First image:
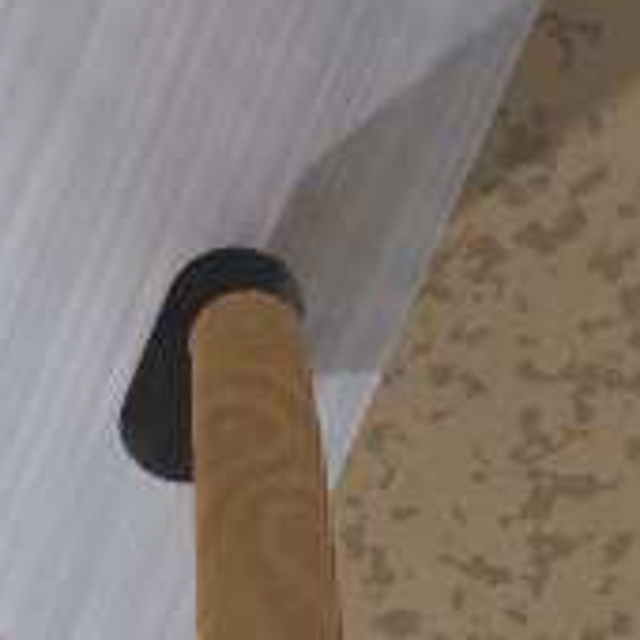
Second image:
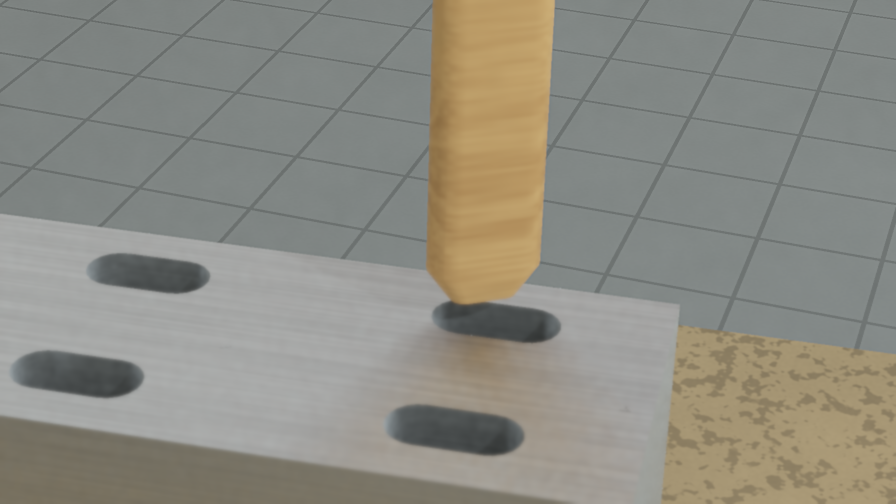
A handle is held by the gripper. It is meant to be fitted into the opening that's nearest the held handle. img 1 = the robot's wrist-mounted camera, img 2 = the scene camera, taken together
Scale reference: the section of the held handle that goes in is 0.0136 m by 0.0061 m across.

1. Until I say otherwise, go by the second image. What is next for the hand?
Roll the handle 30° clockwise, as seen from its rear end. Move the handle 1.8 mm right and 2.2 mm to the near side. Then guide it straight in.
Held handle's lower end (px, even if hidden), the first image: [255, 365]
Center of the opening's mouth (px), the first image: [211, 366]
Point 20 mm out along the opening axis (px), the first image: [217, 570]
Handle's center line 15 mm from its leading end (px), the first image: [265, 516]
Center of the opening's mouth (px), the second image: [496, 320]
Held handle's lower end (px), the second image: [481, 293]
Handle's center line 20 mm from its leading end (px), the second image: [488, 140]
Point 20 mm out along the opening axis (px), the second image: [502, 168]
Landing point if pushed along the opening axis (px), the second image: [481, 310]
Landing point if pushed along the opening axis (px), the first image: [254, 344]
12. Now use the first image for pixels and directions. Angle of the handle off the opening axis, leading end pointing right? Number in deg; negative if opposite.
0
